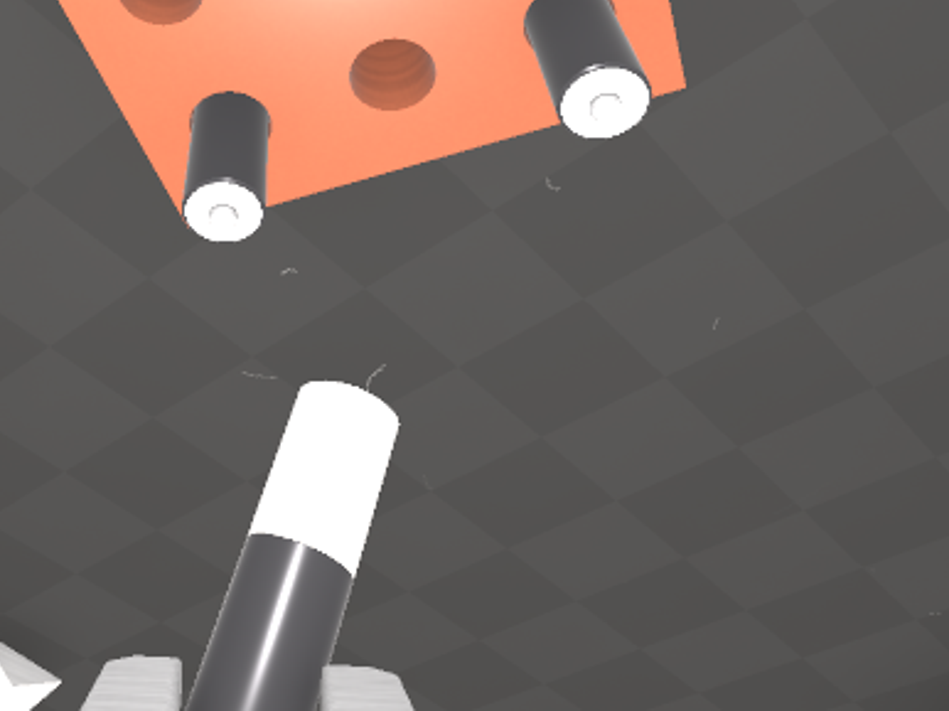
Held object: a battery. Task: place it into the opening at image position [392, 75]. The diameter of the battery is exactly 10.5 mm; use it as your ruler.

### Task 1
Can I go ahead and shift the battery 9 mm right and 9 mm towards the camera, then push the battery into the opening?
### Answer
No. Tilt the battery's tail end 21° right and 13° towards the camera, pivoting on its leading end. Then make that move, and push it straight in.
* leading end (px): [349, 405]
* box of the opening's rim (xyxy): [349, 38, 435, 110]
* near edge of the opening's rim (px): [389, 38]
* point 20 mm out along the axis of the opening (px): [406, 169]
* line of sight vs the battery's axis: 67°
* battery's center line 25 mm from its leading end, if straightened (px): [363, 649]
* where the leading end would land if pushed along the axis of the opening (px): [334, 133]
